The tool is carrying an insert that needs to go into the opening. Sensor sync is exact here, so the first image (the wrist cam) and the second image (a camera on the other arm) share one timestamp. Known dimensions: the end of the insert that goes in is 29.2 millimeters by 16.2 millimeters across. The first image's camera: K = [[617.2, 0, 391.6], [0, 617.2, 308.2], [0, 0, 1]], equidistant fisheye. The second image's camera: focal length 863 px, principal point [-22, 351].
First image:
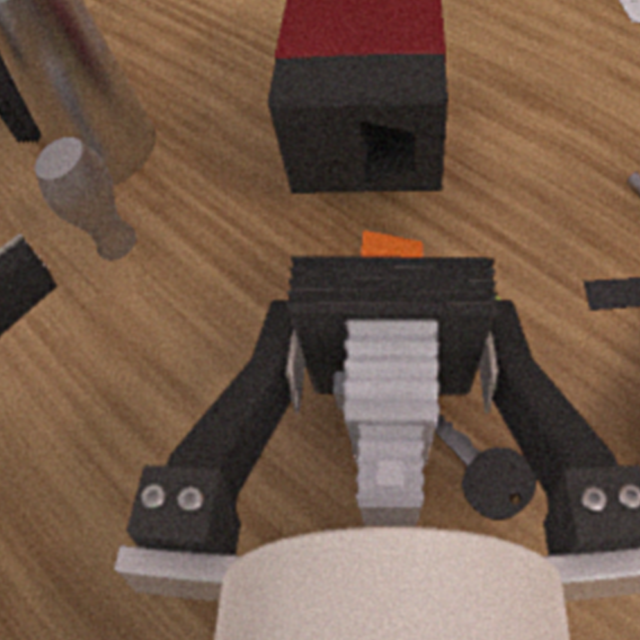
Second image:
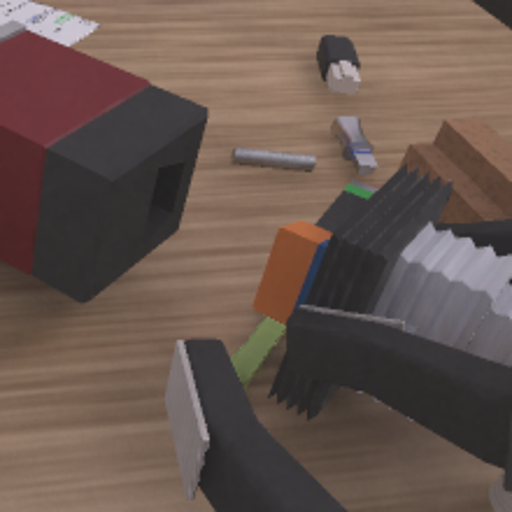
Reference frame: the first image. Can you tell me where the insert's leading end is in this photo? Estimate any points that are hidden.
[393, 258]

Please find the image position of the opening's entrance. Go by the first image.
[388, 153]

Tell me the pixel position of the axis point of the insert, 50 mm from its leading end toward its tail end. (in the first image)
[391, 426]

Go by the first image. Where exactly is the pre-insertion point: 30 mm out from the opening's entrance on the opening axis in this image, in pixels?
[388, 230]

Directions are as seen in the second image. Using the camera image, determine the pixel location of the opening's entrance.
[164, 199]

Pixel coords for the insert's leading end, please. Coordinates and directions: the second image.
[277, 256]

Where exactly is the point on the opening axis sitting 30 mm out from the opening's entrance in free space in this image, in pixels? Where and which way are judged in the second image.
[250, 241]

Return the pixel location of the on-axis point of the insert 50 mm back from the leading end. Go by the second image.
[449, 337]

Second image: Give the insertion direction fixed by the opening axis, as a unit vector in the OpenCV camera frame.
[-0.75, -0.49, 0.44]

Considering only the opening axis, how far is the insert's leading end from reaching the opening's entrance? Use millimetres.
38.6 mm

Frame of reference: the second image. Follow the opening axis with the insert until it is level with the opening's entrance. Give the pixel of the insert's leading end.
[165, 201]

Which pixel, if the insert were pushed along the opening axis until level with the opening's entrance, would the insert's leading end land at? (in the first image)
[393, 156]

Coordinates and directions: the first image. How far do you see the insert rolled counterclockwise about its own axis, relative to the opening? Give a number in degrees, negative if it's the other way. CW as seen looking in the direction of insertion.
-2

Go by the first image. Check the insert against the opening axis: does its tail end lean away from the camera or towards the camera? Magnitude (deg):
towards, 1°

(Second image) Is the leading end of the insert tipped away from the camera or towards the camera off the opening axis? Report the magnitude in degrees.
away, 1°

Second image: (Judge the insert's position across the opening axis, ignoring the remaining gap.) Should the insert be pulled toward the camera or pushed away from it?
pulled

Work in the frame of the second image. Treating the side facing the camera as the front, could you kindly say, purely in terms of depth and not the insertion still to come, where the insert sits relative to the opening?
Behind it
